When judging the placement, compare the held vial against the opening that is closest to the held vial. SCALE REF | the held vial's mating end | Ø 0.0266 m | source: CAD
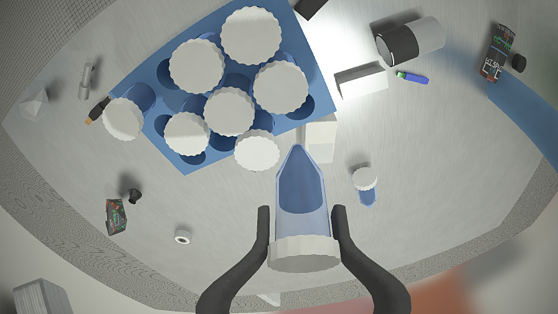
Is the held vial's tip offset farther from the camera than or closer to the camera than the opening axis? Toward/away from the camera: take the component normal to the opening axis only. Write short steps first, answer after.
Leading end at (297, 146), opening at (298, 106)
Gap along the axis ≈ 55.8 mm
Pushed straight in, it lands at (290, 103)
Its miss has a component of 4.2 px closer to the camera
Scale that way ≈ 1.07 px/mm
Offset = 4.2 / 1.07 = 3.9 mm
Answer: closer

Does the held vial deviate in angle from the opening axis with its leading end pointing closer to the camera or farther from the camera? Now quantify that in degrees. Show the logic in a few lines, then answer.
If it were straight, the held vial would be seen about 39° from end-on
It's seen about 47° from end-on
Its back end leans 47 - 39 = 8° farther from the camera, so its leading end points closer to the camera
Answer: 8° closer

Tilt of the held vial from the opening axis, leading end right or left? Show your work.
Leading end at (297, 146)
50 mm back along its center line: (302, 221)
If it were straight, that would be at (307, 213)
The difference has a component of 7.0 px left
At about 2.08 px/mm, that's 7.0 / 2.08 = 3.4 mm
Its back end leans asin(3.4 / 50) = 4° that way, so its leading end points right
Answer: right

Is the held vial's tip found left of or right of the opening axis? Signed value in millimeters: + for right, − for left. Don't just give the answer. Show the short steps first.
Leading end at (297, 146), opening at (298, 106)
Gap along the axis ≈ 55.8 mm
Pushed straight in, it lands at (290, 103)
Its miss has a component of 7.4 px left
Scale that way ≈ 1.23 px/mm
Offset = 7.4 / 1.23 = 6.0 mm
Answer: -6.0
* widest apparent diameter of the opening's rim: 34 px
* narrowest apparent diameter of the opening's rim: 29 px
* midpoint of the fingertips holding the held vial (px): (301, 210)
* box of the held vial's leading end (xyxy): [292, 142, 302, 150]
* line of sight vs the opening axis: 30°
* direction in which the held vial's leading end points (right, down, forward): [0.00, -0.76, 0.65]
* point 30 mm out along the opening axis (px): (302, 126)
